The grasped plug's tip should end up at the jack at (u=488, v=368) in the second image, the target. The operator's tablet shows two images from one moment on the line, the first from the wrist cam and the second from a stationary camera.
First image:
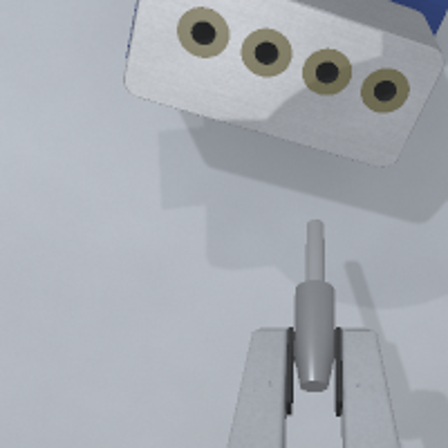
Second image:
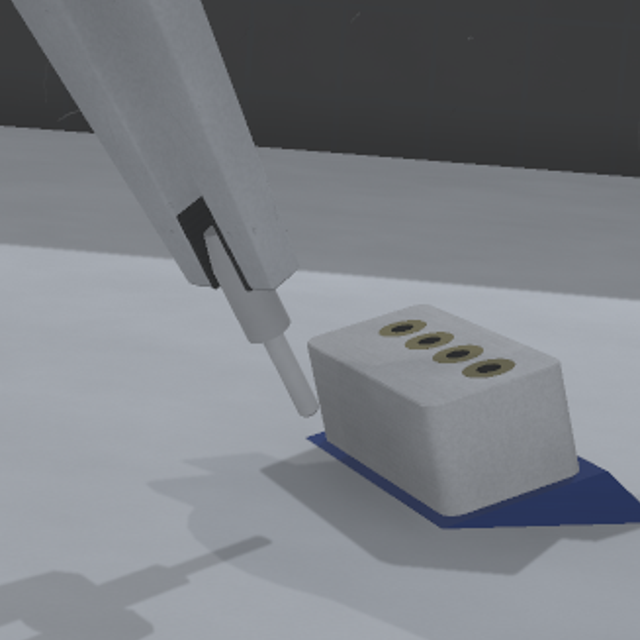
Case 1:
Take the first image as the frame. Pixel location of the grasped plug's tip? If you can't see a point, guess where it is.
(315, 223)
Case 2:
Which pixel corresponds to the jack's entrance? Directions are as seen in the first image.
(385, 91)
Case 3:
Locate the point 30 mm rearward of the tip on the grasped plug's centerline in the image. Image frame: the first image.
(314, 341)
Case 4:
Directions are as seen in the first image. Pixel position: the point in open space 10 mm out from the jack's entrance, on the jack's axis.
(391, 114)
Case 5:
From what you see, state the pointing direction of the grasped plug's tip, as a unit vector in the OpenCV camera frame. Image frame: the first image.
[0.01, -0.79, 0.61]
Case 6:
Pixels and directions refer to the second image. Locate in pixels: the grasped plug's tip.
(310, 412)
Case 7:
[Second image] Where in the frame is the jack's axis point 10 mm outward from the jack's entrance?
(479, 317)
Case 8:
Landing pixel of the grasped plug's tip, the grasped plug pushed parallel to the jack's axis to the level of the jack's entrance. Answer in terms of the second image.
(312, 420)
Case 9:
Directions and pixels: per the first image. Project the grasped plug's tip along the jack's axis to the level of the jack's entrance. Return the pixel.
(315, 219)
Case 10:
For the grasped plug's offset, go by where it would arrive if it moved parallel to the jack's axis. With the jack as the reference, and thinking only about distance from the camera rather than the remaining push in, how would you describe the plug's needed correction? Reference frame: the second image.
Further from the camera
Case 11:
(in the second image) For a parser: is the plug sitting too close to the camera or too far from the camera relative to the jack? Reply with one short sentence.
It is too close to the camera.
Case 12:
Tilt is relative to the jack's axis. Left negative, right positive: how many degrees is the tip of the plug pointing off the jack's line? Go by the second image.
13°
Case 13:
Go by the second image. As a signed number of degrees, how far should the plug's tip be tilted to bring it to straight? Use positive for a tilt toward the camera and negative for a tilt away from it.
+9°
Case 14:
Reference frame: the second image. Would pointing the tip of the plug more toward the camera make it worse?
No
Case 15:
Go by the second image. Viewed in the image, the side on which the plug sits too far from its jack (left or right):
Left
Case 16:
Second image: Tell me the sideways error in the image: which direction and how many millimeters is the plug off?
Left, 33.2 mm
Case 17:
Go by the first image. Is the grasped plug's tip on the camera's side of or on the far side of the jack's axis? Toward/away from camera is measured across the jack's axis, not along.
far side
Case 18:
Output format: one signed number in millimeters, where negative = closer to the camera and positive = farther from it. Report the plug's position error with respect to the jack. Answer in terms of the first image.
29.4
